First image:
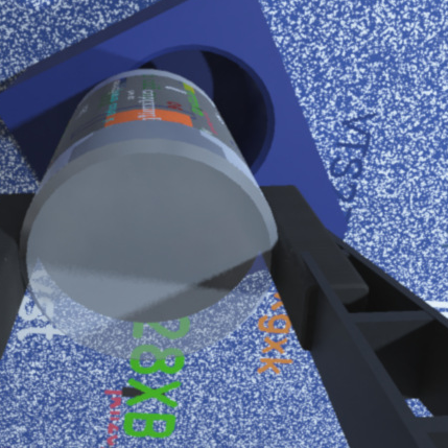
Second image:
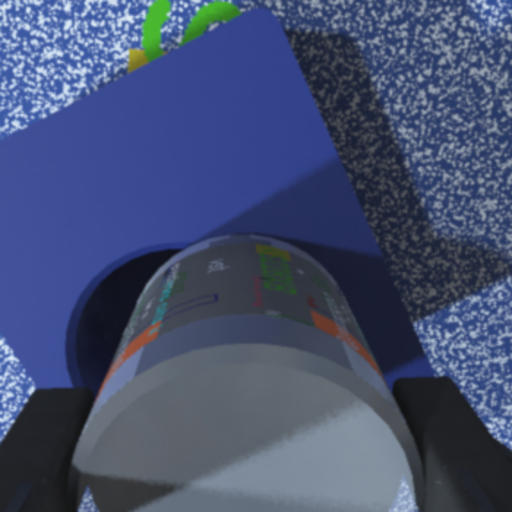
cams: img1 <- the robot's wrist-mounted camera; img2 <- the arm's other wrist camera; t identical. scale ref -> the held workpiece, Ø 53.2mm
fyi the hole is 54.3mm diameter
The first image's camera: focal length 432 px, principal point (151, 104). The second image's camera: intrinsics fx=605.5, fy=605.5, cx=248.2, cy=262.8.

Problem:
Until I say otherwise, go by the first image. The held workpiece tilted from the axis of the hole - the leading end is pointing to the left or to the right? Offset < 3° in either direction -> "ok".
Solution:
ok
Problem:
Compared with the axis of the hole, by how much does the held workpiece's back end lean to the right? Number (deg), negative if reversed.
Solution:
0
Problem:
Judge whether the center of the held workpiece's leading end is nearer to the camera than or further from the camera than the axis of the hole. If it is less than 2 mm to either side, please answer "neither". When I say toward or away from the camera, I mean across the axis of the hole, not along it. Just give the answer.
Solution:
Further
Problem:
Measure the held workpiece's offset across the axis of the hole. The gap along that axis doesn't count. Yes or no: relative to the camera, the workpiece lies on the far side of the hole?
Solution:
Yes
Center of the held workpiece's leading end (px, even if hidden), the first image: (146, 144)
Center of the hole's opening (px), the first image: (189, 129)
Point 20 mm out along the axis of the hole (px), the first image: (196, 154)
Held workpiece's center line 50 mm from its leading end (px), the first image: (148, 228)
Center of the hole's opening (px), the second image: (183, 355)
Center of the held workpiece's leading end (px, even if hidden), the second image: (242, 337)
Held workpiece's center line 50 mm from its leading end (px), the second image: (245, 461)
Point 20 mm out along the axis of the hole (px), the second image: (176, 395)
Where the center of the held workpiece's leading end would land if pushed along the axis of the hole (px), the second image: (242, 336)
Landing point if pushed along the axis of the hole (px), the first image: (146, 144)
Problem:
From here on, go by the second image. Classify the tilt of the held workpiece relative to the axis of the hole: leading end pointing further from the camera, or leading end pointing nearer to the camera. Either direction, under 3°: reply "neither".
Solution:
neither
